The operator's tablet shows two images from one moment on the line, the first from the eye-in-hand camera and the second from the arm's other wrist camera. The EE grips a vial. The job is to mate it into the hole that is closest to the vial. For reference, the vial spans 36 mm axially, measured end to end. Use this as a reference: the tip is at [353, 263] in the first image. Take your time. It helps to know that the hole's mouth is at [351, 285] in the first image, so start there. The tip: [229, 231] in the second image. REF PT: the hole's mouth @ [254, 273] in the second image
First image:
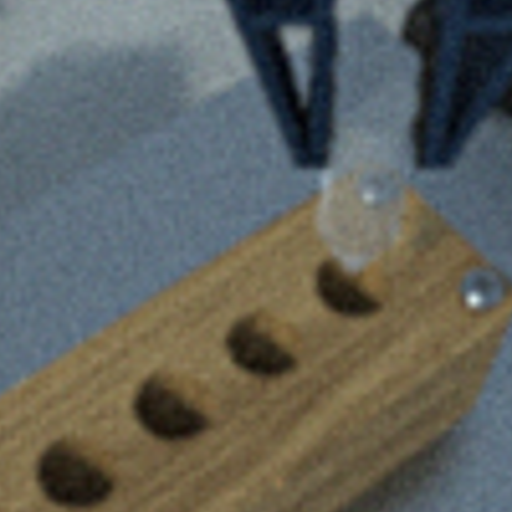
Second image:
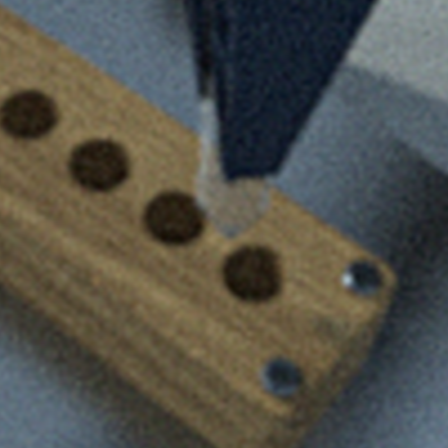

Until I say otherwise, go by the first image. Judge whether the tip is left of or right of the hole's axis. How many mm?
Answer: left, 0.5 mm
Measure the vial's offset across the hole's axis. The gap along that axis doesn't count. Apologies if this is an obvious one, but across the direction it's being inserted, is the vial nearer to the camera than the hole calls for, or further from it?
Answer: nearer
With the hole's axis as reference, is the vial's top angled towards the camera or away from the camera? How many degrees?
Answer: towards, 1.4°
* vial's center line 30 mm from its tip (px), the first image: [371, 130]
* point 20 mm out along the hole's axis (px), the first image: [371, 206]
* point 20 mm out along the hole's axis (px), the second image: [266, 213]
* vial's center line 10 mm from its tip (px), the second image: [233, 196]
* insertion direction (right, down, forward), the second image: [-0.02, 0.41, 0.91]
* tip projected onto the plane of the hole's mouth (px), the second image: [223, 269]
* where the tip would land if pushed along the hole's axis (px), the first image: [341, 312]
